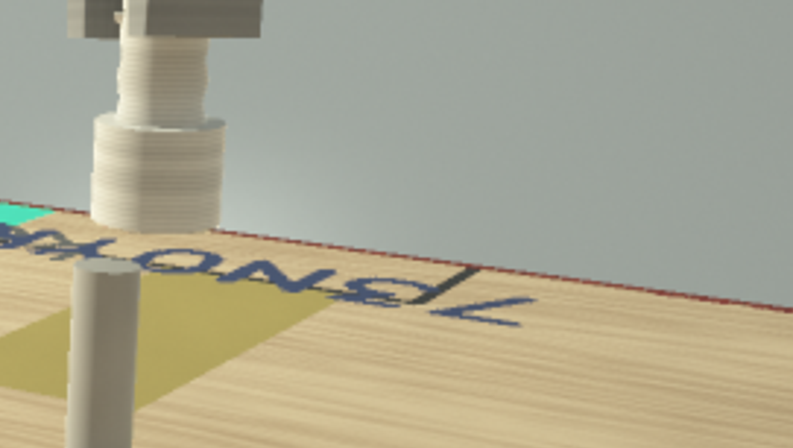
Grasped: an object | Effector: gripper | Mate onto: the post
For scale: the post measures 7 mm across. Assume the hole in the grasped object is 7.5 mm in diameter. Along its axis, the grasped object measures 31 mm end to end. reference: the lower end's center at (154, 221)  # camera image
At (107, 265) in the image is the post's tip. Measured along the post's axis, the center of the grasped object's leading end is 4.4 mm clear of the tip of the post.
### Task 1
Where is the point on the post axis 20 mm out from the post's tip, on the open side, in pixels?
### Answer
(116, 77)
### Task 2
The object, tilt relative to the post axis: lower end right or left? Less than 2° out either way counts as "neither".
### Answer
neither
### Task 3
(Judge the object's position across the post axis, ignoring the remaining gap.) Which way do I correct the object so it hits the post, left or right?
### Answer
left
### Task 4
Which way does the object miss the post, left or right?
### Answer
right
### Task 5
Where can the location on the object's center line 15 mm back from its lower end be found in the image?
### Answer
(162, 80)
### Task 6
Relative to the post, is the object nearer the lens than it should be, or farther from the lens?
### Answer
Farther
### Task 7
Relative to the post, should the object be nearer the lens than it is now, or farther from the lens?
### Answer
Nearer
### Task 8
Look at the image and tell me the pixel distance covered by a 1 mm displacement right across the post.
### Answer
9.7
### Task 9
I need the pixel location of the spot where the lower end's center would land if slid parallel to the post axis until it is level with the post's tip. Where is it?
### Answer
(152, 262)
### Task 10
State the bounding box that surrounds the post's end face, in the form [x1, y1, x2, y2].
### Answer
[73, 257, 141, 273]
